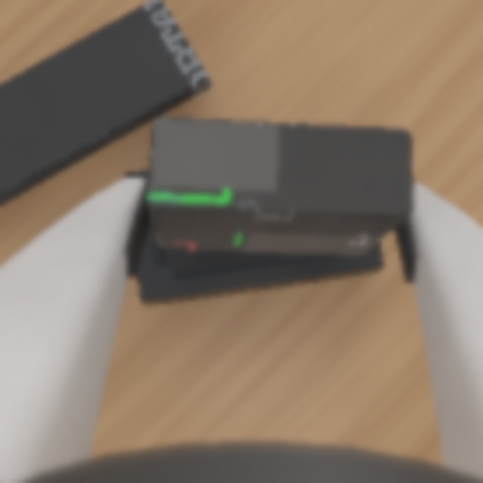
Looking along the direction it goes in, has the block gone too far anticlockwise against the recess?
No
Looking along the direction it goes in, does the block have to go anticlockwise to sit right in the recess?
Yes
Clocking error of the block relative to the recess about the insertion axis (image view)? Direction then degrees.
CW 10 deg
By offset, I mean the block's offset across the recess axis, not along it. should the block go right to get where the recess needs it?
no
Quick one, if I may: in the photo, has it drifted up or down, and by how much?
Down, 6.0 mm
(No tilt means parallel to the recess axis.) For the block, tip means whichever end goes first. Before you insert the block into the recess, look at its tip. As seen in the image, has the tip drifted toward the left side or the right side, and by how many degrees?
The left side, 5 degrees
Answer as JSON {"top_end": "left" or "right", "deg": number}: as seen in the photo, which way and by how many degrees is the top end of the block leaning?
{"top_end": "right", "deg": 5}
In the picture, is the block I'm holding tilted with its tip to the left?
Yes
